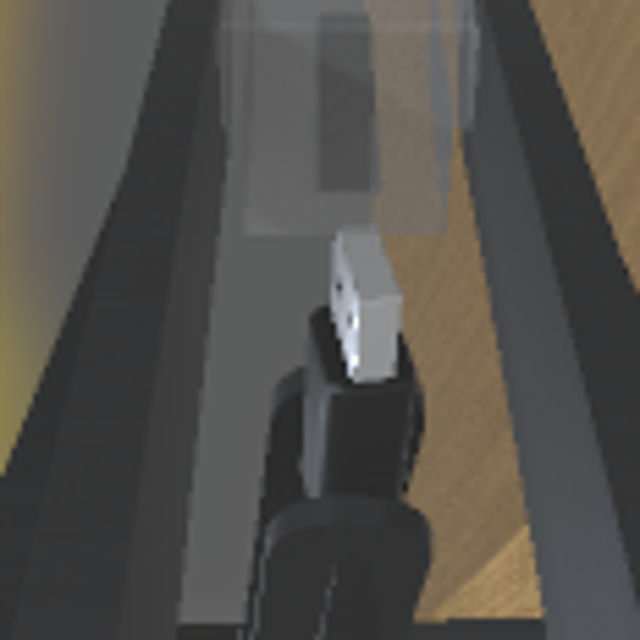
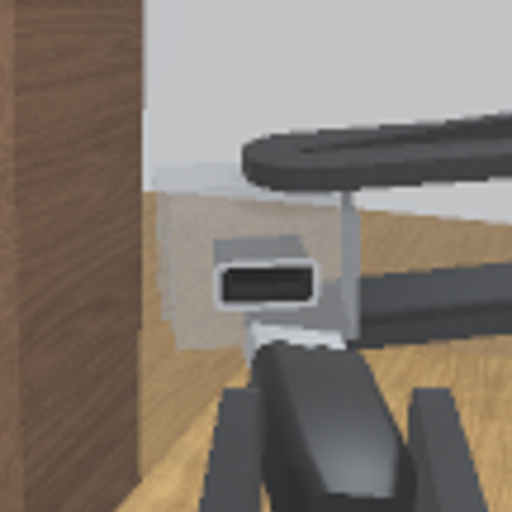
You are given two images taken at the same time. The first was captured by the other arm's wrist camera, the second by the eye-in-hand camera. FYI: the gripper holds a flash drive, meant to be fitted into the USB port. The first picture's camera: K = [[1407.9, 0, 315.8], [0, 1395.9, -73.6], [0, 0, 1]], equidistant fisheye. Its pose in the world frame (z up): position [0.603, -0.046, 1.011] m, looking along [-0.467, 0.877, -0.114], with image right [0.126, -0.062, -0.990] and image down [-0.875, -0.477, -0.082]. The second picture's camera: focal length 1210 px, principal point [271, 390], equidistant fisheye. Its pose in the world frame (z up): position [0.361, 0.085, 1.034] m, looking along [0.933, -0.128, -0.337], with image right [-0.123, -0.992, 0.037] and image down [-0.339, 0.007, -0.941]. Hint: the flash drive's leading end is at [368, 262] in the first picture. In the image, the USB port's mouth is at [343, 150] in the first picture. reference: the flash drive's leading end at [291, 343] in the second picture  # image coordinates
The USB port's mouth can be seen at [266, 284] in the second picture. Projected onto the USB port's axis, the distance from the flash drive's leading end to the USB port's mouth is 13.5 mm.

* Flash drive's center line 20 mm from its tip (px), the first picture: [357, 391]
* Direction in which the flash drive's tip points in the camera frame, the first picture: [0.03, -0.88, -0.47]
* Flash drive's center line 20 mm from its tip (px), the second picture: [316, 412]
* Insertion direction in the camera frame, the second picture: [-0.12, -0.46, 0.88]
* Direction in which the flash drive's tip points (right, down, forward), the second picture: [-0.13, -0.42, 0.90]
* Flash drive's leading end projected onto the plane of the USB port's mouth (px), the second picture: [279, 302]
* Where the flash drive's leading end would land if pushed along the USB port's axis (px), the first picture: [371, 160]

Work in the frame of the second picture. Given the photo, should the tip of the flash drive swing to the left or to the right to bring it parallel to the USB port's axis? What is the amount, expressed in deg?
1° right

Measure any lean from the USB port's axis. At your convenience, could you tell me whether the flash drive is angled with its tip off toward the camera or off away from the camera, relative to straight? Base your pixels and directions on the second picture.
Away

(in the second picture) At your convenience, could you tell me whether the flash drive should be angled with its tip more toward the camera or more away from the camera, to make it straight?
Toward

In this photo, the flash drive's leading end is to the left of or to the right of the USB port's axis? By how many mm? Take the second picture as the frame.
0.9 mm right

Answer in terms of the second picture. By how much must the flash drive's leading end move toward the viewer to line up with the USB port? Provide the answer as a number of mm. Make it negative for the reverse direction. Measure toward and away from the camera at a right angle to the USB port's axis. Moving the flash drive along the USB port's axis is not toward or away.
3.0

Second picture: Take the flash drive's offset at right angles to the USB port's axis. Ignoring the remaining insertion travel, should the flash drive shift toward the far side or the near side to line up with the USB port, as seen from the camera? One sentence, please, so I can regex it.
It should shift toward the near side.

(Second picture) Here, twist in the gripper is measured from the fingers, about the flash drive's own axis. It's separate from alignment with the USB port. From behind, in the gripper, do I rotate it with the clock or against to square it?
against

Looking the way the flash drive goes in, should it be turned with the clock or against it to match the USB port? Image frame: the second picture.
Against it

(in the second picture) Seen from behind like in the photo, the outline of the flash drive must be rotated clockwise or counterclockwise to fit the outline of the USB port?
counterclockwise
